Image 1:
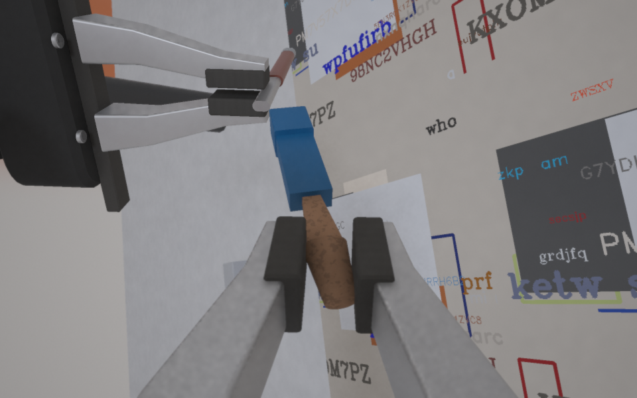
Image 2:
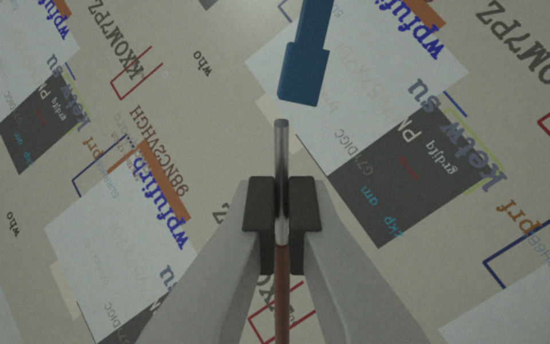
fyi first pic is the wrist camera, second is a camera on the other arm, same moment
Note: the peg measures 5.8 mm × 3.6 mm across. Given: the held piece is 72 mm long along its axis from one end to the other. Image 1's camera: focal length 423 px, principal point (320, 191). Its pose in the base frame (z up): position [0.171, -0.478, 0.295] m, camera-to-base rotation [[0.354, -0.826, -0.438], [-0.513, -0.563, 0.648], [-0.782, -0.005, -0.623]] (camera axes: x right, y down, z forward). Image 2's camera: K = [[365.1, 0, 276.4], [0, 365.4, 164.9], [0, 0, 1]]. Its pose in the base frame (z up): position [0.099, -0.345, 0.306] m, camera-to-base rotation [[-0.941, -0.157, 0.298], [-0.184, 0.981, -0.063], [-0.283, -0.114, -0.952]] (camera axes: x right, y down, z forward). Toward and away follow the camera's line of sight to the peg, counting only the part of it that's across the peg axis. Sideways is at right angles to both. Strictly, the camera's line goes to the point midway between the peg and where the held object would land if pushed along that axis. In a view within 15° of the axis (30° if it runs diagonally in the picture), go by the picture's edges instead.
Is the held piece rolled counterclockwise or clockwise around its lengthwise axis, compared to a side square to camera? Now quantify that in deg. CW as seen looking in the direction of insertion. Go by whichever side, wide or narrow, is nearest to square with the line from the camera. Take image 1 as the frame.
clockwise, 12°
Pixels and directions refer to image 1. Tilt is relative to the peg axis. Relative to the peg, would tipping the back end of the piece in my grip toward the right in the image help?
No
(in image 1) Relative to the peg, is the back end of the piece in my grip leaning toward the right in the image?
Yes
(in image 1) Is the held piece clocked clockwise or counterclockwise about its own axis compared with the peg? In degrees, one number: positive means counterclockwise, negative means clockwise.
2
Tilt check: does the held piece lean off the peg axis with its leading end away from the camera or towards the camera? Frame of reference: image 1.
towards
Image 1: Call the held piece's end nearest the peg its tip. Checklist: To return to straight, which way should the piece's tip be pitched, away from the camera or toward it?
The tip should be pitched 7° away from the camera.
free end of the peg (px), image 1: (261, 106)
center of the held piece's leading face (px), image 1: (287, 120)
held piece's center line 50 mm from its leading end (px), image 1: (318, 225)
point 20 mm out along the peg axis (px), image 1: (250, 125)
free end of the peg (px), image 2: (281, 123)
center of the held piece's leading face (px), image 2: (295, 100)
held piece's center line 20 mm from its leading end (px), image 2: (313, 19)
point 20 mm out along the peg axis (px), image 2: (281, 36)
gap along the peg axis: 2 mm
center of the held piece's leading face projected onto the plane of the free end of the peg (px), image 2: (295, 109)
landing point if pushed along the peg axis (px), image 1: (288, 117)
